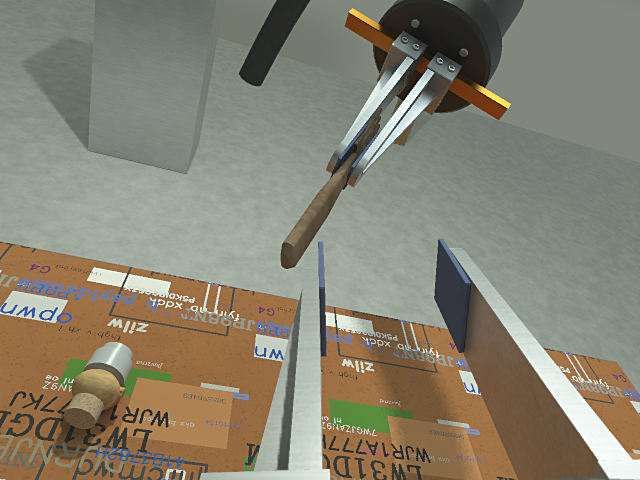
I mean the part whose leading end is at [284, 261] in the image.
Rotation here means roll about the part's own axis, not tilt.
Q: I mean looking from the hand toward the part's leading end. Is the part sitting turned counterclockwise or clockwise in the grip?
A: clockwise
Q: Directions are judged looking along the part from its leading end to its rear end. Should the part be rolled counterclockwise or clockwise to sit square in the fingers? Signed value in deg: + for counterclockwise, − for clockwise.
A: -17
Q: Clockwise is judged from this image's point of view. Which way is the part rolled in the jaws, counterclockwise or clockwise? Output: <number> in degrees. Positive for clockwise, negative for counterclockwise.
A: -17
